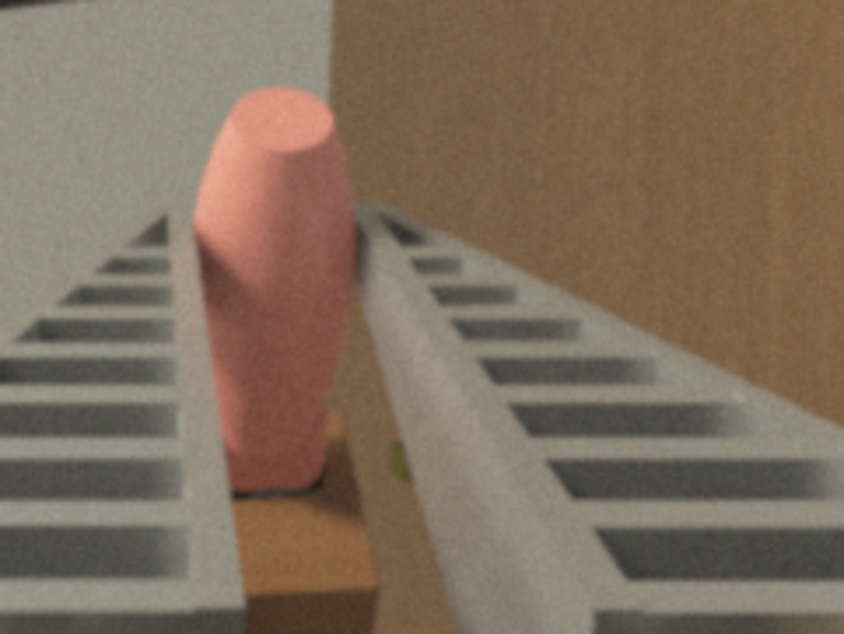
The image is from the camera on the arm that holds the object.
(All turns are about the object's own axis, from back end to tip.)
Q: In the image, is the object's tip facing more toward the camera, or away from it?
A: away
